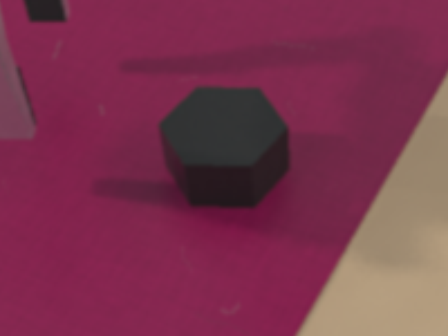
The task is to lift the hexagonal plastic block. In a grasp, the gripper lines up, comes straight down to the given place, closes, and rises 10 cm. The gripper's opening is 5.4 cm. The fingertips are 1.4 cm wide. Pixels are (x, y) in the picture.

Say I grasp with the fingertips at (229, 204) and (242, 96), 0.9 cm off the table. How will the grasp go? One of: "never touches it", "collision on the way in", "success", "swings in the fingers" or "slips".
success
